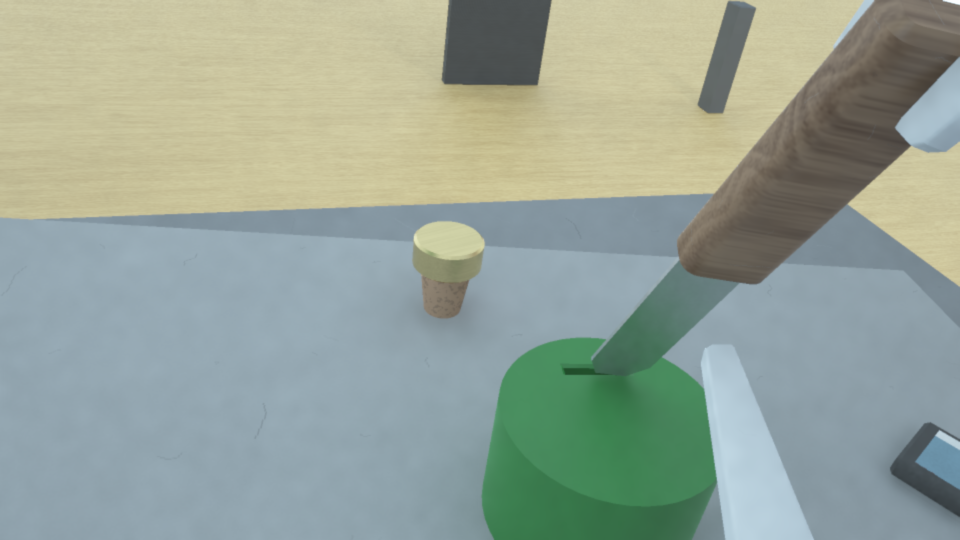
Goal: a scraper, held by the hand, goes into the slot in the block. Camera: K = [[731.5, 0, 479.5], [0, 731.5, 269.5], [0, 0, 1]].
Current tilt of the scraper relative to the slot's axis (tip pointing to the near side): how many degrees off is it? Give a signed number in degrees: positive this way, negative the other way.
-20.7
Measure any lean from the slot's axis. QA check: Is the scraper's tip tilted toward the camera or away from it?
The tip is tilted 20.7° away from the camera.
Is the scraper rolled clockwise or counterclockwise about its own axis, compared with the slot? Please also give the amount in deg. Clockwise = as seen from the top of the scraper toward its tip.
3.6° clockwise
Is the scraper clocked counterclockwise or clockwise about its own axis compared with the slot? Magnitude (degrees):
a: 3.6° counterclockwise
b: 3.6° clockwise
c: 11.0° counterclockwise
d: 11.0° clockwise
b
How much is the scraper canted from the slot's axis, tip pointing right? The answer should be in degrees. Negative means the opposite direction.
-14.2
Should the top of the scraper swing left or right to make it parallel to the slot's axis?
Left
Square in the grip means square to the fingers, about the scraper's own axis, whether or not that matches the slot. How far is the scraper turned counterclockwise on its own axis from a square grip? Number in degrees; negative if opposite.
-6.7
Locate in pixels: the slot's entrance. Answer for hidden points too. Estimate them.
(597, 369)
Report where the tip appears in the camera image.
(610, 373)
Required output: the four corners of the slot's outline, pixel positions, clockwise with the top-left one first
(563, 365), (627, 366), (630, 373), (565, 372)
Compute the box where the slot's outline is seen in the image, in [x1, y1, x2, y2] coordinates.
[563, 365, 630, 373]
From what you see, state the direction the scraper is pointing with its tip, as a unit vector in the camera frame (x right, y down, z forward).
[-0.23, 0.51, 0.83]
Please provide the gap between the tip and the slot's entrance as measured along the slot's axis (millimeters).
0.7
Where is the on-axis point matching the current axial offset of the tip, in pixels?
(597, 367)
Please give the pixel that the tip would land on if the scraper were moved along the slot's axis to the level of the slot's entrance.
(609, 375)
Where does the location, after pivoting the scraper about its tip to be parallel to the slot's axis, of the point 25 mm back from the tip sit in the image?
(630, 305)
